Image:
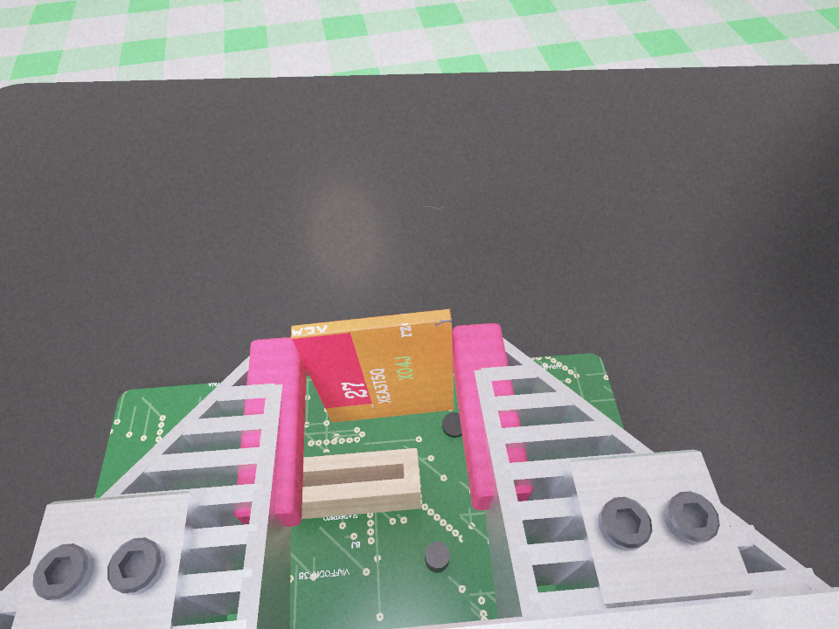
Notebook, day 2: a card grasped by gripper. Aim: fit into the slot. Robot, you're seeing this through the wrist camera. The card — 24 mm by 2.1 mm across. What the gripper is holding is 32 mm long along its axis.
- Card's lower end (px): (392, 411)
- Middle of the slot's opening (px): (349, 475)
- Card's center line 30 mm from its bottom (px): (372, 329)
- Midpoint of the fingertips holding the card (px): (377, 342)
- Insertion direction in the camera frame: [0.01, 0.56, 0.83]
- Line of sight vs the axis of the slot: 20°
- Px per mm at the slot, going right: 4.3
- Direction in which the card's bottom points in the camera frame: [0.07, 0.56, 0.83]
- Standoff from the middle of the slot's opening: 28.0 mm
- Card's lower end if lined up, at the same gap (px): (333, 428)
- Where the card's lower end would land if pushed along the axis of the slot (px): (398, 461)
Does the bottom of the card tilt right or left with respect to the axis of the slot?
Right
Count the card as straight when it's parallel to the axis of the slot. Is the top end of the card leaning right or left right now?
Left
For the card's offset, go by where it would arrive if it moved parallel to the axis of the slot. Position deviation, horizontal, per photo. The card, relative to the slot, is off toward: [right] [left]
Right
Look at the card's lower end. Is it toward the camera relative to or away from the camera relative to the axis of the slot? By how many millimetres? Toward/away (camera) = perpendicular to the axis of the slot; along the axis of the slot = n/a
Away, 0.4 mm
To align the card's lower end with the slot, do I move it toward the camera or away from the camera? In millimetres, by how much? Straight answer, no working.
Toward, 0.4 mm
